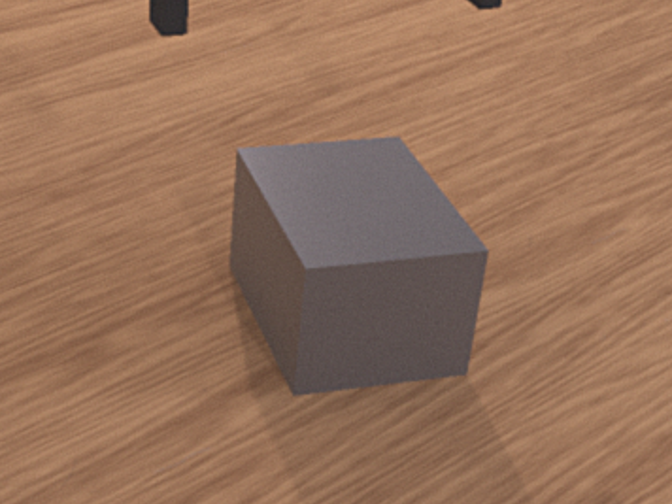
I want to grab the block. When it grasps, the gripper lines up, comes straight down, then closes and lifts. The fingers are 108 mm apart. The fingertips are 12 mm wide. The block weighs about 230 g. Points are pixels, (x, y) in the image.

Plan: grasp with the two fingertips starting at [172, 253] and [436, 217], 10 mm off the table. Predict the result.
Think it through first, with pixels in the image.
Way in: clear.
The fingers overlap it by 39 mm from their tips.
Width at the pads: 62 mm
Once gripped, the pads press on it head-on.
Weight: about 230 g
Center of mass: [349, 258], 40 mm horizontally from the middle of where it's gripped
The pads can hold that.
Answer: It's held firmly, and lifts cleanly.
